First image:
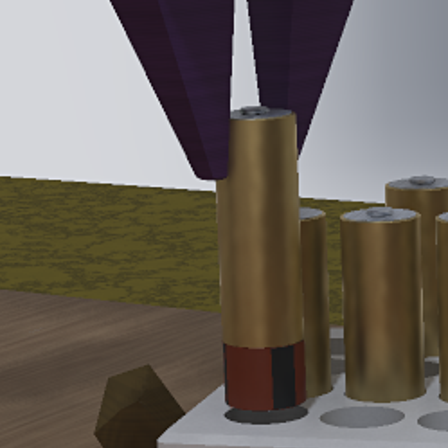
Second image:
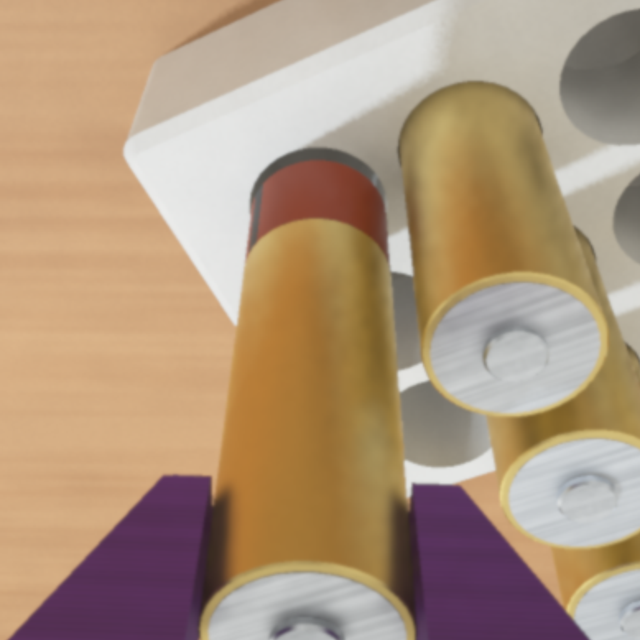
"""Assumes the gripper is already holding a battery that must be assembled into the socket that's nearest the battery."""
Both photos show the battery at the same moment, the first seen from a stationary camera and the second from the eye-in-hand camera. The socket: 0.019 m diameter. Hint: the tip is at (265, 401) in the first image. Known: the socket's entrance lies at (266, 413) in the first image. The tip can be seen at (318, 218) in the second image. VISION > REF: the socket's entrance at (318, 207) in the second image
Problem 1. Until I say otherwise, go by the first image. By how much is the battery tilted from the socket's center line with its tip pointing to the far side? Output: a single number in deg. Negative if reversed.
0
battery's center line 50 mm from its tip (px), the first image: (257, 181)
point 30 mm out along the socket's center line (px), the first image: (261, 282)
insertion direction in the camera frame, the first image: [0.04, 0.98, 0.19]
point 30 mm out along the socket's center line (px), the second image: (314, 348)
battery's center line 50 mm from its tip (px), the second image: (310, 501)
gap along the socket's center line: 2.7 mm
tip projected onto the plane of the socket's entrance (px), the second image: (318, 207)
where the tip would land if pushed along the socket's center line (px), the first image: (266, 413)
